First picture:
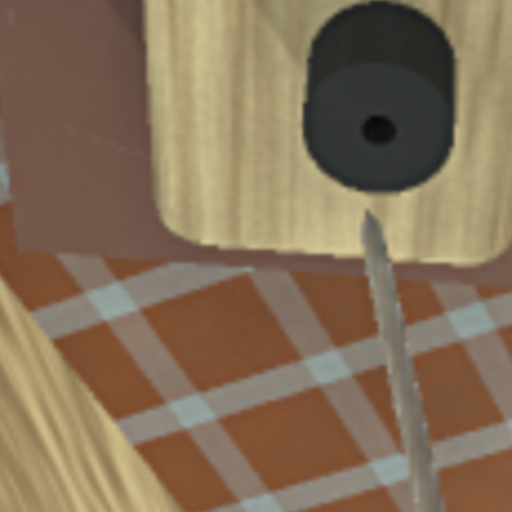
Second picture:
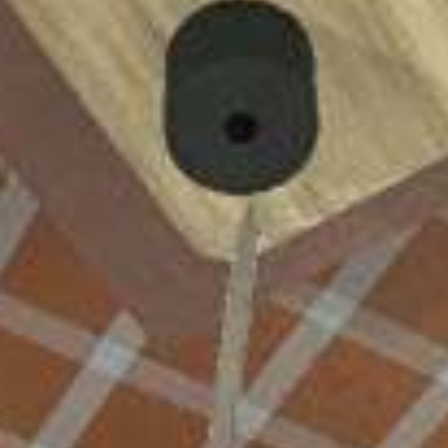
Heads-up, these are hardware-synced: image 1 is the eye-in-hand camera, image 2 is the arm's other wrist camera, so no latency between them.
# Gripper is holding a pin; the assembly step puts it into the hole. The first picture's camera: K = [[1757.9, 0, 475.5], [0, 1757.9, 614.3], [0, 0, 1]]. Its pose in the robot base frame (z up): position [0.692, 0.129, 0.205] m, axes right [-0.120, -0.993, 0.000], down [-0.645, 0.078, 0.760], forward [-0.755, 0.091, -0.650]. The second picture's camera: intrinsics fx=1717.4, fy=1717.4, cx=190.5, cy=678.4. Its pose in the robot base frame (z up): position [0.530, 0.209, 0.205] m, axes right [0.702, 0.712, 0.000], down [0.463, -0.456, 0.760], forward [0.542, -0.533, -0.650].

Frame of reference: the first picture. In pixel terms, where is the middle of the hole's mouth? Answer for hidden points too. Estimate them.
[378, 130]
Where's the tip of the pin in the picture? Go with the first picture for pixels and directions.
[366, 211]
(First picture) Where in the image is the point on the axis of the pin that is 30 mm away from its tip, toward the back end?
[413, 428]
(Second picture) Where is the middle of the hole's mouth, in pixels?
[241, 128]
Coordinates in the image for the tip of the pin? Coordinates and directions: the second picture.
[251, 206]
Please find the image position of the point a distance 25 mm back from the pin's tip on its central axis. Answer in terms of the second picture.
[224, 419]
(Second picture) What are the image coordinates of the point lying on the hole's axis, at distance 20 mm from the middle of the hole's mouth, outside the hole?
[245, 256]
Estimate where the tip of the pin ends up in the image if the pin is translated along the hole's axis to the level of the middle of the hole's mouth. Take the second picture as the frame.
[247, 126]
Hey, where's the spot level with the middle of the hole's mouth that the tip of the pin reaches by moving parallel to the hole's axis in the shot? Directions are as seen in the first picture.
[372, 128]
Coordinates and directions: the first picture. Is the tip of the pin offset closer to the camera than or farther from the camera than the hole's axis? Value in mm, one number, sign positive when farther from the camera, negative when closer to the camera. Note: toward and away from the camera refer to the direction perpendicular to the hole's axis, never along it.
-0.2
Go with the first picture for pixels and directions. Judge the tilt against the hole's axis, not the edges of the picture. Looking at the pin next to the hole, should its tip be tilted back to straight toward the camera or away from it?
Its tip should be tilted back toward the camera.
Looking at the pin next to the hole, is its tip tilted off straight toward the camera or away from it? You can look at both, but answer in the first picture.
Its tip is tilted off away from the camera.
